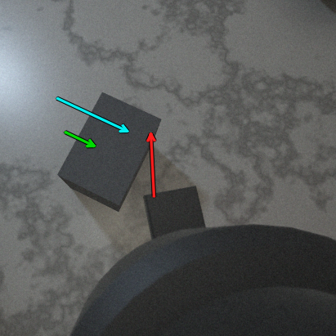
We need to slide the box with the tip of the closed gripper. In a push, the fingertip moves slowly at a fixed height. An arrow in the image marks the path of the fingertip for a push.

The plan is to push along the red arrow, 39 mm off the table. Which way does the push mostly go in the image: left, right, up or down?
up

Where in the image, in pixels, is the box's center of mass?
(111, 157)

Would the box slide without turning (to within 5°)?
No.
